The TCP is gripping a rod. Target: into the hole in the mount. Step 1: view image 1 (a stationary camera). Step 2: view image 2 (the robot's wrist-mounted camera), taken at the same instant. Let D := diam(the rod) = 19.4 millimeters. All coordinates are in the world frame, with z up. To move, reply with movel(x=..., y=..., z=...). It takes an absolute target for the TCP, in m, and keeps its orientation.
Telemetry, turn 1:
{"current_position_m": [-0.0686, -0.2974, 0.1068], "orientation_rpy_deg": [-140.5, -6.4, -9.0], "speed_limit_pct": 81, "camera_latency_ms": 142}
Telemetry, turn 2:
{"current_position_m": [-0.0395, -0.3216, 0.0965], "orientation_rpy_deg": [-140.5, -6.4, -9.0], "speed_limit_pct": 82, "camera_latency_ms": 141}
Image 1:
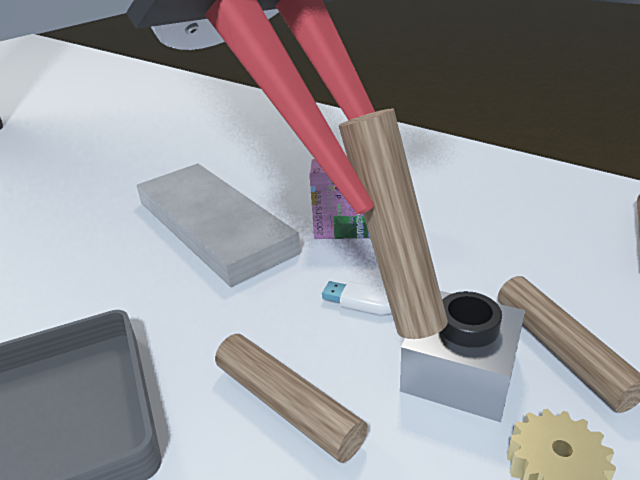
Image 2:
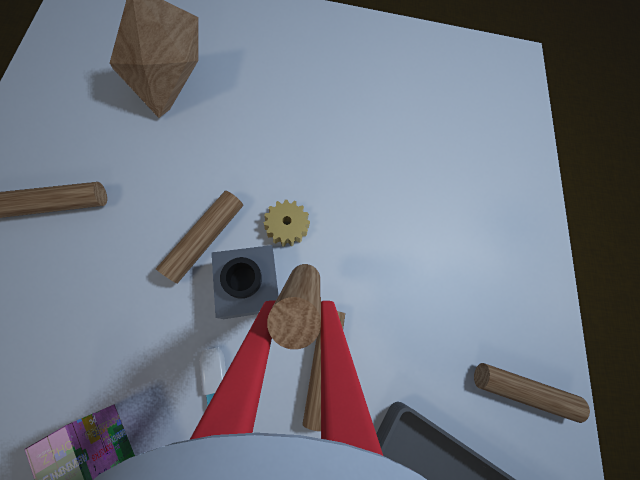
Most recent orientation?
[-140.5, -6.4, -9.0]
